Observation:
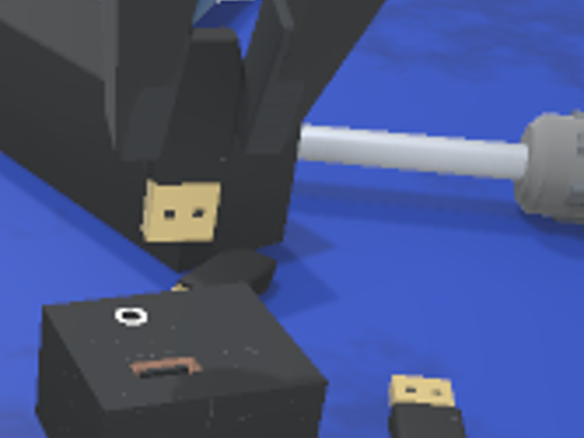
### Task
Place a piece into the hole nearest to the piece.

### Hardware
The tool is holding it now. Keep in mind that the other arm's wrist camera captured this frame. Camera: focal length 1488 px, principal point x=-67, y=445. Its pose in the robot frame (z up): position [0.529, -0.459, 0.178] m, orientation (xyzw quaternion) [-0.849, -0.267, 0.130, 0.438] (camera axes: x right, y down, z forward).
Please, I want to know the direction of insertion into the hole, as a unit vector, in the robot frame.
[0.00, 0.00, -1.00]

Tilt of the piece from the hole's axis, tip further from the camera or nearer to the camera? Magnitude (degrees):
2° further

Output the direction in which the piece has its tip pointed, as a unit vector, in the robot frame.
[-0.03, 0.02, -1.00]

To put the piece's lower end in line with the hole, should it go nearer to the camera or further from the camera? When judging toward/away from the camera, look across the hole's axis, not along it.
nearer

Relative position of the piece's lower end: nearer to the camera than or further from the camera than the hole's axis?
further

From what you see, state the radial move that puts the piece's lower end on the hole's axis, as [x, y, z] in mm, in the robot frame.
[1.9, -1.8, 0.0]

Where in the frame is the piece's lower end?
x=176, y=235

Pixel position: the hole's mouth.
x=166, y=367

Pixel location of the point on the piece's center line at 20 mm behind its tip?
x=191, y=133

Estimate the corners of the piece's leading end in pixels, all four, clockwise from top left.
x=141, y=230, x=205, y=227, x=212, y=240, x=147, y=243

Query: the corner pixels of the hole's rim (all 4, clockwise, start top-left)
x=129, y=364, x=192, y=356, x=203, y=370, x=139, y=379

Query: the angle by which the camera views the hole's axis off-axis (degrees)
58

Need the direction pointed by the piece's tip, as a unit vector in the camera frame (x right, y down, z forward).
[-0.03, 0.79, 0.61]

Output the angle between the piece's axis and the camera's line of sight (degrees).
61

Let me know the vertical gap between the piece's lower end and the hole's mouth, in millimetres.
26.4

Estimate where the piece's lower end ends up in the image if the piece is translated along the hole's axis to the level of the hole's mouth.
x=161, y=360
